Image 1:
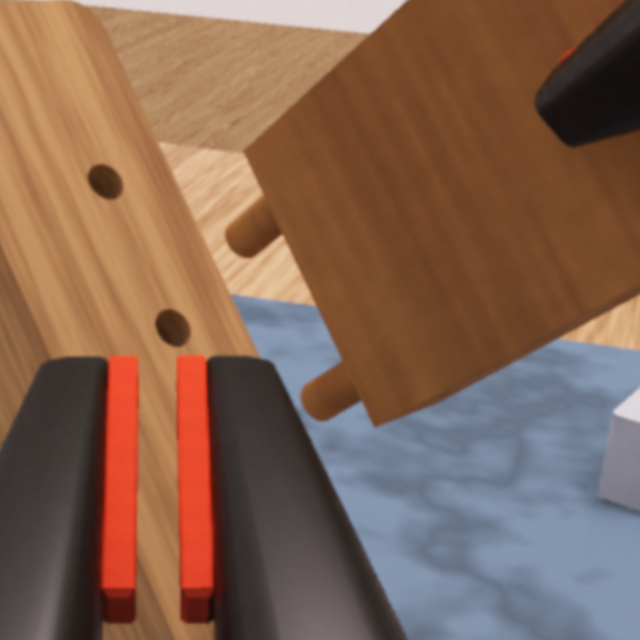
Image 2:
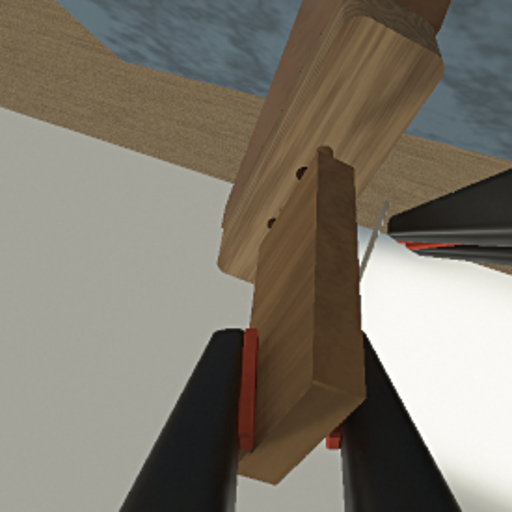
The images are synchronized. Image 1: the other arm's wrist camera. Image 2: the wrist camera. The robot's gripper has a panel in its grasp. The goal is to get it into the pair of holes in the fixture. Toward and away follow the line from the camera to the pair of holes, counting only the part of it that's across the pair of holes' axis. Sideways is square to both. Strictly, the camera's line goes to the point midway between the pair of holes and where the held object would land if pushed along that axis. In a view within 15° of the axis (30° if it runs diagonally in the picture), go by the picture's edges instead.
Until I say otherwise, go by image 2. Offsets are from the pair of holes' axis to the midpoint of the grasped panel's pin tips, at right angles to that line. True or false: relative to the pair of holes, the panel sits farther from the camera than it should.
False

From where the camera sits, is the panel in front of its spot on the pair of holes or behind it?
in front

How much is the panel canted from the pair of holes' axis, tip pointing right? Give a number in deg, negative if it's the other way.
0

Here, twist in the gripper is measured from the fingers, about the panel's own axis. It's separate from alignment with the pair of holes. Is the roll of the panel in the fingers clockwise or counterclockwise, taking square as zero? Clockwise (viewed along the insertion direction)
clockwise

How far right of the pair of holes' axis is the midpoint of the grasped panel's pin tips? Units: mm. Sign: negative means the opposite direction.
4

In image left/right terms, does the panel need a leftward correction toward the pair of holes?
Yes
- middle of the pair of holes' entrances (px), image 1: (139, 254)
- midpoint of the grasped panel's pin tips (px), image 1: (276, 321)
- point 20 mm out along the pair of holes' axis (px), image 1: (237, 164)
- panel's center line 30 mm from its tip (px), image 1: (478, 178)
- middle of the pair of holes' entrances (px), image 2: (289, 200)
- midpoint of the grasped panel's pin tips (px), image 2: (305, 182)
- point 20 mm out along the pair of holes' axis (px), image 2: (285, 248)
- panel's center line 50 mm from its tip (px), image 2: (297, 341)
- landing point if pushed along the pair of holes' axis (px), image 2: (306, 153)
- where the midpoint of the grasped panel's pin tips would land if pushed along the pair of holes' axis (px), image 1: (210, 369)

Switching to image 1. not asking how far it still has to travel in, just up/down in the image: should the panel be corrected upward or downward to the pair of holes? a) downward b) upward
b

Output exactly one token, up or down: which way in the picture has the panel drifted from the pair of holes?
down
